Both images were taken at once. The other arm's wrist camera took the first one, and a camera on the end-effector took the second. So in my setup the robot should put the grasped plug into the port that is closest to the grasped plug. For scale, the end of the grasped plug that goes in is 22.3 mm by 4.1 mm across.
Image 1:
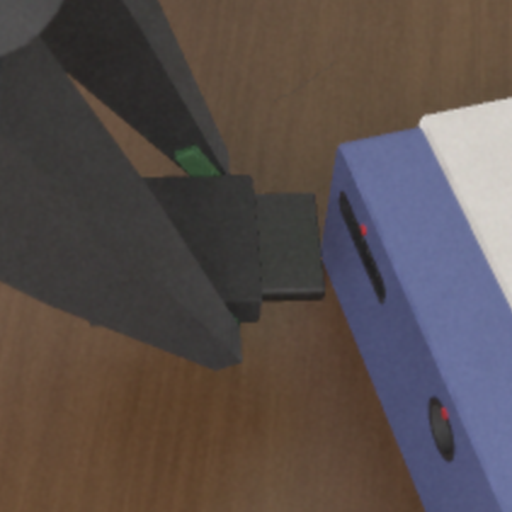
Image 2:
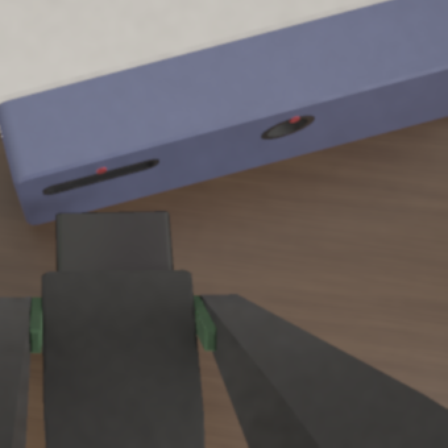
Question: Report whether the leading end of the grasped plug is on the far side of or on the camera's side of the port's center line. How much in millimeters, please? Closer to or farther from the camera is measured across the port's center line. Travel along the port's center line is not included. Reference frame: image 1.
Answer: camera's side, 2.2 mm
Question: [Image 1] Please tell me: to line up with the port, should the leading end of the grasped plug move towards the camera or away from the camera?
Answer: away
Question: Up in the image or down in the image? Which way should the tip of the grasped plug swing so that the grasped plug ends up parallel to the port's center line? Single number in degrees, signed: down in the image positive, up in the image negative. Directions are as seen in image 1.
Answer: -11
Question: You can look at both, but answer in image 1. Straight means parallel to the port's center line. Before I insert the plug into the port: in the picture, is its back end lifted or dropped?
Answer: Lifted
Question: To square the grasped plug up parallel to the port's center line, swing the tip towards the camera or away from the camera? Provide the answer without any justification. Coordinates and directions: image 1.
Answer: away
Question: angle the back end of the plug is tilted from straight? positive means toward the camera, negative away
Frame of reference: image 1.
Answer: -8°
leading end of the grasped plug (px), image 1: (319, 245)
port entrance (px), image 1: (361, 246)
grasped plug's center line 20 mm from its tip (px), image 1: (211, 248)
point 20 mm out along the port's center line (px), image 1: (261, 269)
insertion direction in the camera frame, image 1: [0.94, -0.15, 0.31]
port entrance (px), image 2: (100, 177)
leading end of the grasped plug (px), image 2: (111, 214)
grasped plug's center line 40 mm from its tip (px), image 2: (122, 434)
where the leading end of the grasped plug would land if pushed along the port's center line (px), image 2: (99, 173)
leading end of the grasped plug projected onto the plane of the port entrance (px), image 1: (362, 235)
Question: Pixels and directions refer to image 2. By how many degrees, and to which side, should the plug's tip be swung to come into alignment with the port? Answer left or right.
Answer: 14 degrees, left
